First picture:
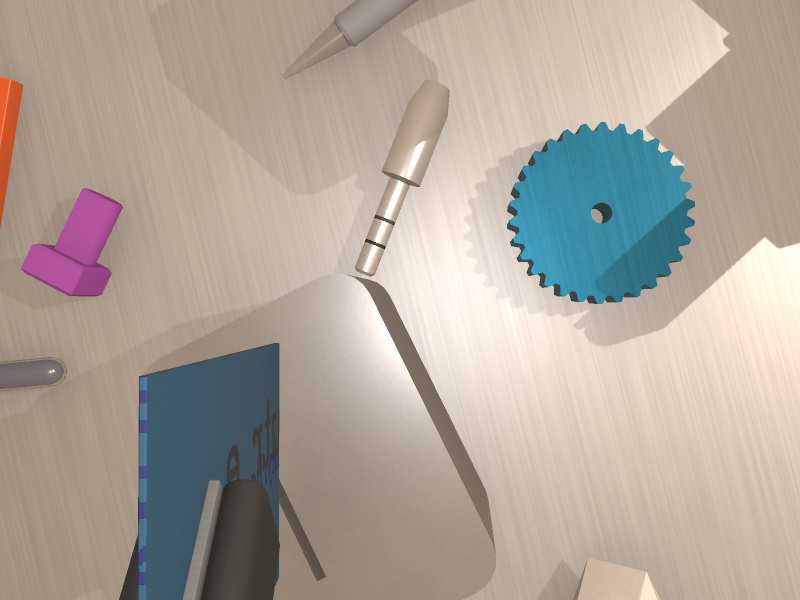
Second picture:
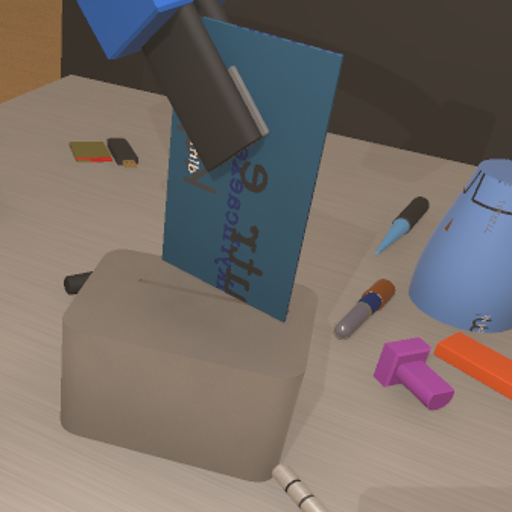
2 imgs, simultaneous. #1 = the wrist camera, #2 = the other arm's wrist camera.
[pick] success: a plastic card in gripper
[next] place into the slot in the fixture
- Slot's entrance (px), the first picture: (270, 473)
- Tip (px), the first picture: (277, 459)
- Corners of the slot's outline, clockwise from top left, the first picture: (216, 371), (225, 367), (326, 576), (316, 581)
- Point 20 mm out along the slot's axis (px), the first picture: (245, 496)
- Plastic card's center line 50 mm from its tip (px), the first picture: (223, 524)
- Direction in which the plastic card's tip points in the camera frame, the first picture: [0.00, 0.02, 1.00]
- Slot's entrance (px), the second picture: (212, 295)
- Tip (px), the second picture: (220, 289)
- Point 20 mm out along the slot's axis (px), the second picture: (220, 246)
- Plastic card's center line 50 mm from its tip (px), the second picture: (238, 155)
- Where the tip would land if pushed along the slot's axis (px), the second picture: (217, 304)
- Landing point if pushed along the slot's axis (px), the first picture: (284, 453)

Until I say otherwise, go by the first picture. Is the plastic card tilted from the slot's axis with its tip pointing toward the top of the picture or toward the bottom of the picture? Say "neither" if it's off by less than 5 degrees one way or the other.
neither

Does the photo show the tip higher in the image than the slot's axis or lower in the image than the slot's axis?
Higher

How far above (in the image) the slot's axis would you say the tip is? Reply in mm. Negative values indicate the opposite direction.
4.8

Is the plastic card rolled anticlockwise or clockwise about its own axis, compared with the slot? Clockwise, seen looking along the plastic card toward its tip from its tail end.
Clockwise

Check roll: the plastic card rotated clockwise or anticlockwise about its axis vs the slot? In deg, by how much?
Clockwise, 26.3 degrees

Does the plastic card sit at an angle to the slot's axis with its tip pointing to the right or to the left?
Left

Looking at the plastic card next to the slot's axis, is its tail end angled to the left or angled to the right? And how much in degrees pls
Right, 4.9 degrees

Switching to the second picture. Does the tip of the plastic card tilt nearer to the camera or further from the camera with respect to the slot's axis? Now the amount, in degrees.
Further, 4.7 degrees

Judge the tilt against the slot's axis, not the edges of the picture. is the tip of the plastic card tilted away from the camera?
yes
